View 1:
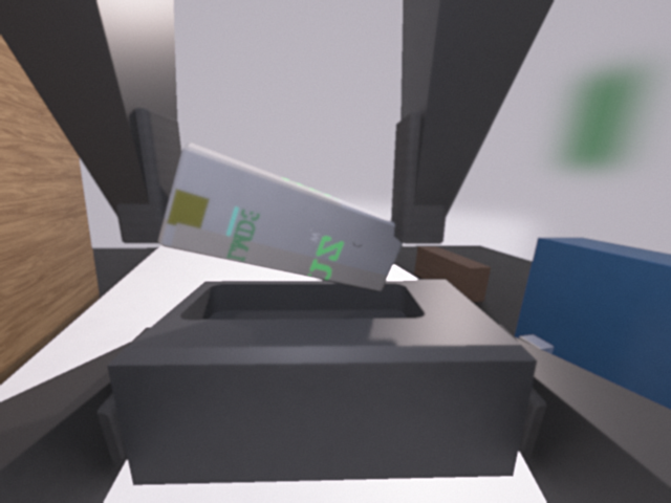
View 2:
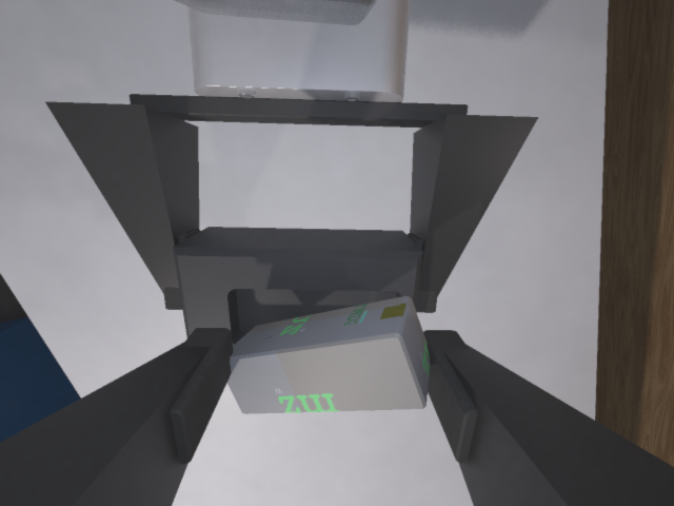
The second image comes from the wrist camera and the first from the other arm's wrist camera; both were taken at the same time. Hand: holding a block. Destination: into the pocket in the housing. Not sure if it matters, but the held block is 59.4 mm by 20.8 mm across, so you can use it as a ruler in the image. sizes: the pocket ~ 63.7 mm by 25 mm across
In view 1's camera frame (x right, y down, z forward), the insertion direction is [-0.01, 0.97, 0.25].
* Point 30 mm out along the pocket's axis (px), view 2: (310, 378)
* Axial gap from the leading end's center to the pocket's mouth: 12.1 mm
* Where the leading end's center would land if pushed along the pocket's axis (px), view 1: (284, 299)
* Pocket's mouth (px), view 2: (315, 320)
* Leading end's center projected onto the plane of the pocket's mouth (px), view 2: (333, 319)
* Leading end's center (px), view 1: (282, 259)
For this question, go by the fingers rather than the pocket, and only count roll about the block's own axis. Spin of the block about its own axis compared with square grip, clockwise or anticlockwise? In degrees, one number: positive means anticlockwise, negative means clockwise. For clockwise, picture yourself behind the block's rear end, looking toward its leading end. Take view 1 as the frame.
24
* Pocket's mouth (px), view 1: (306, 298)
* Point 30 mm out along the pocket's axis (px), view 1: (304, 194)
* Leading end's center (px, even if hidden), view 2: (333, 339)
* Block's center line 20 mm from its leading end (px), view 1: (307, 191)
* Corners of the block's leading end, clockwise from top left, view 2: (256, 326), (409, 296), (429, 354), (276, 370)
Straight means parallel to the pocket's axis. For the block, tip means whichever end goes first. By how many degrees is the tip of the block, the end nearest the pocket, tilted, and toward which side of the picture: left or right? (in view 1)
21° to the left
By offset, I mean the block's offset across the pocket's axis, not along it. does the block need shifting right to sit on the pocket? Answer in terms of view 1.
yes
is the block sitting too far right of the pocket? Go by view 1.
no
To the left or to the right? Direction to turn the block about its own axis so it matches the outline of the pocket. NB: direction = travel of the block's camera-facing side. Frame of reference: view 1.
Left
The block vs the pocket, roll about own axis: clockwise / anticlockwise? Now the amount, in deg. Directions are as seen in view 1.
Anticlockwise, 23°
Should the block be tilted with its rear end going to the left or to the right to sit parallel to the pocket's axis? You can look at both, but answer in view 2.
Right
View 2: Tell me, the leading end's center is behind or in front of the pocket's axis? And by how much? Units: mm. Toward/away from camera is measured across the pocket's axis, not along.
In front, 0.5 mm
